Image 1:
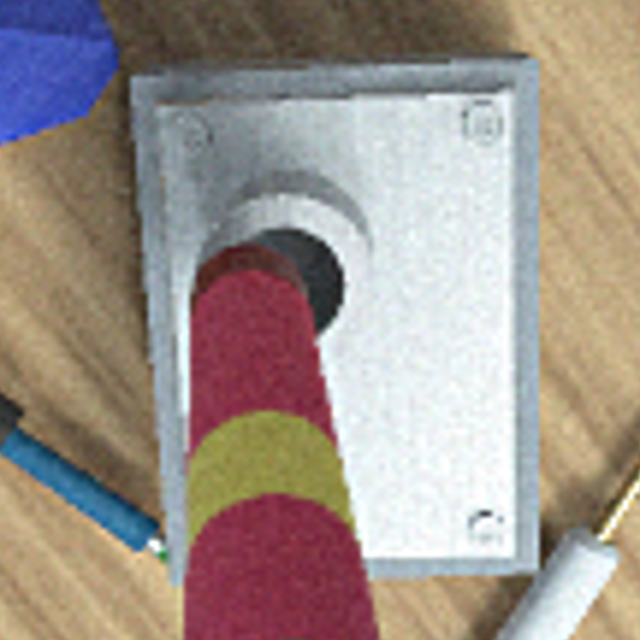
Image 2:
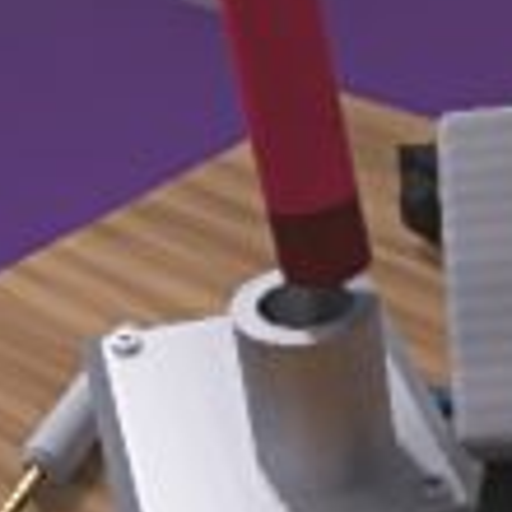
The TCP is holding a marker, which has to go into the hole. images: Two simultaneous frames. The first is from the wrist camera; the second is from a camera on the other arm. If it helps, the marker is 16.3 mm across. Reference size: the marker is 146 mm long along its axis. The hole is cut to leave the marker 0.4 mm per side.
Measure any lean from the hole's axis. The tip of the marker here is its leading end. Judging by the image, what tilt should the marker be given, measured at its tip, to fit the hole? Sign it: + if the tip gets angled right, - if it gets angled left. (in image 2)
-5°
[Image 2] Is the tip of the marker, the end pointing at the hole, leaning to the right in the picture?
Yes
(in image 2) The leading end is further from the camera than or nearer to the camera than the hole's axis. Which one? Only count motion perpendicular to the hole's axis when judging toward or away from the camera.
Further
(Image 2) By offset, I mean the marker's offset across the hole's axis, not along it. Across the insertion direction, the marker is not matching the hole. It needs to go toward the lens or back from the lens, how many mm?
Toward the lens, 1 mm.
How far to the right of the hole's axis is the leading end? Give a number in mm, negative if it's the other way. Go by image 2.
5
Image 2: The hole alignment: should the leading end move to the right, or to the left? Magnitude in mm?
Left, 5 mm
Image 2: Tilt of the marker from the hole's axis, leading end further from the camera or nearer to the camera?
Nearer
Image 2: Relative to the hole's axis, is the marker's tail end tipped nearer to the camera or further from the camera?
Further
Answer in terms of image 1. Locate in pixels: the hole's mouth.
[285, 287]
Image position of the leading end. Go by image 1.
[248, 299]
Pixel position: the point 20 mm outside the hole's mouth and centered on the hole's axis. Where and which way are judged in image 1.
[279, 314]
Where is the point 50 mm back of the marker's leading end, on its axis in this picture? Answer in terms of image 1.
[260, 424]
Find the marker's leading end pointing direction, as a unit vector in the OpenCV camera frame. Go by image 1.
[-0.08, -0.43, 0.90]
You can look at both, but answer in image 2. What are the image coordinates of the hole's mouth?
[304, 302]
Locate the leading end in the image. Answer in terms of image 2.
[328, 270]
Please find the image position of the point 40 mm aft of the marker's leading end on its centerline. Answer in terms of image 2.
[280, 52]
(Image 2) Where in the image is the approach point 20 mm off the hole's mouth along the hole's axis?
[291, 201]
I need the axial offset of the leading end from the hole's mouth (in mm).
5 mm
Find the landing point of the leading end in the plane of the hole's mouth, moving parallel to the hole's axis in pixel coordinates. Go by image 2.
[331, 295]
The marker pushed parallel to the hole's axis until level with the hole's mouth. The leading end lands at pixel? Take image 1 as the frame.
[250, 292]
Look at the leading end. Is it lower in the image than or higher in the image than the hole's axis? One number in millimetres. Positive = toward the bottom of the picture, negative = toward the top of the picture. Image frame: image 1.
1
